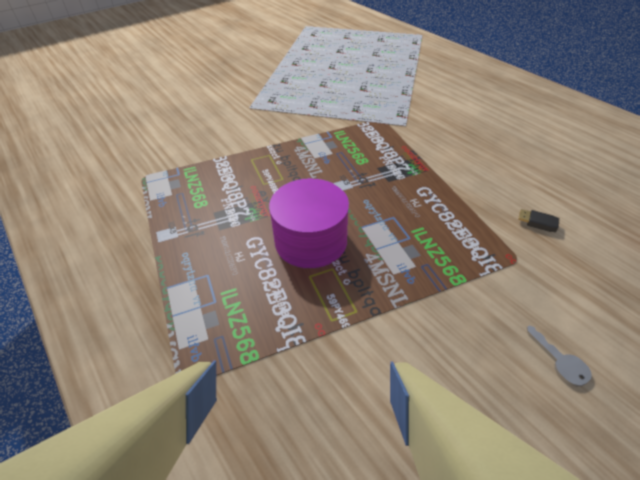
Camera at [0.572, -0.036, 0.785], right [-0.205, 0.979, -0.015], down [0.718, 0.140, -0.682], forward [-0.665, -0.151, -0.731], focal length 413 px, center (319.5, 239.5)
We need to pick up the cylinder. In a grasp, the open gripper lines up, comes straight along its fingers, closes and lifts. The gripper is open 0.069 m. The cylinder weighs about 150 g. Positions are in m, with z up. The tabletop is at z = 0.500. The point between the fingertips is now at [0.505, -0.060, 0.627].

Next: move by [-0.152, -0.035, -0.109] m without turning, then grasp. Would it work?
No.

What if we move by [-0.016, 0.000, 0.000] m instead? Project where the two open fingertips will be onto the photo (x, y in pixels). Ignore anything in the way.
[230, 346] and [393, 346]

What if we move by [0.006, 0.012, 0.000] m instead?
[238, 401] and [419, 402]

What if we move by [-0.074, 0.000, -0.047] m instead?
[277, 298] and [392, 298]

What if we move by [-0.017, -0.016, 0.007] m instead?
[193, 328] and [358, 328]
